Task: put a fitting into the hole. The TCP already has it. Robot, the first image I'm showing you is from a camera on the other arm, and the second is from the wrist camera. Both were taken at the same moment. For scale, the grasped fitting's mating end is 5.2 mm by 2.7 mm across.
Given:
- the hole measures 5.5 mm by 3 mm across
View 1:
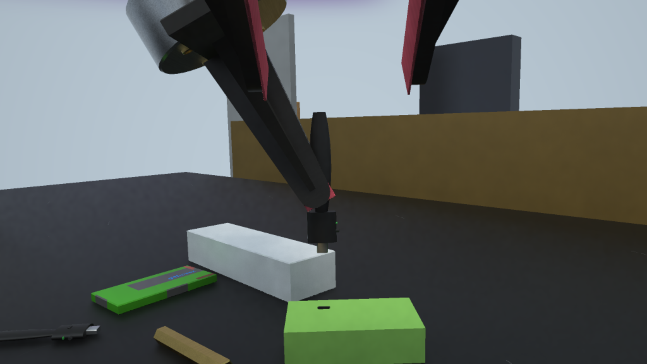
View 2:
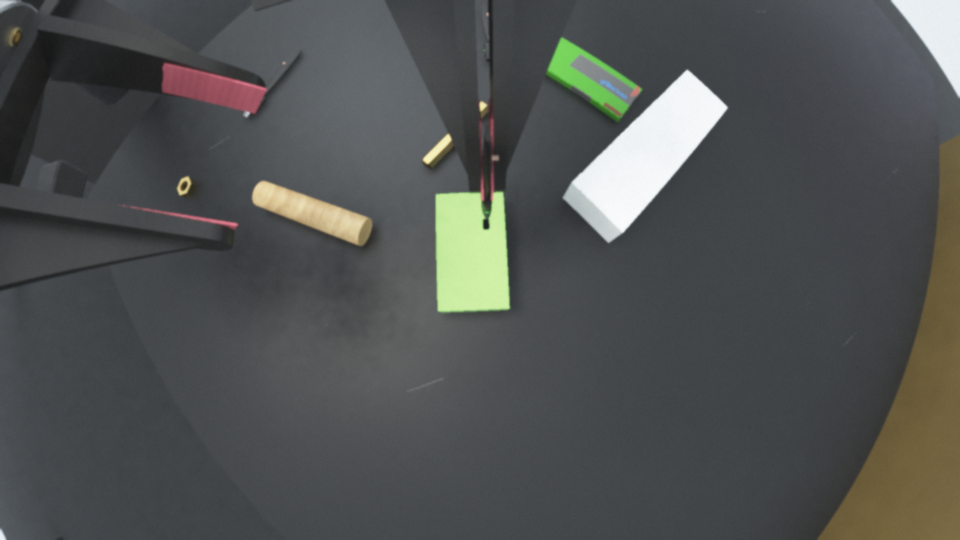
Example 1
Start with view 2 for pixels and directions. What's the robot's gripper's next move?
It's lined up and straight, so push it straight in.
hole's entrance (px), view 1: (323, 307)
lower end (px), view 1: (322, 252)
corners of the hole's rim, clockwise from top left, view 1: (317, 306), (329, 306), (329, 308), (318, 309)
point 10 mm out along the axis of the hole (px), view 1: (323, 287)
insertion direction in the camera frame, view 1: [0.02, 0.99, 0.13]
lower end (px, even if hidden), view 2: (486, 207)
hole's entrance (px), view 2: (486, 224)
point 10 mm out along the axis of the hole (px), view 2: (486, 218)
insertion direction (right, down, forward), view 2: [0.01, 0.16, 0.99]
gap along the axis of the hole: 27.2 mm
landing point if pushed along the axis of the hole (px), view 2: (486, 224)
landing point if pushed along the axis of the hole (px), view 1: (323, 307)

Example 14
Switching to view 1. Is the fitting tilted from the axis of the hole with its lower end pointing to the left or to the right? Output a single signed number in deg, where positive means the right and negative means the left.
0

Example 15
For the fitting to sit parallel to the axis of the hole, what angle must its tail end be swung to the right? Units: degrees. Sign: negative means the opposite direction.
0
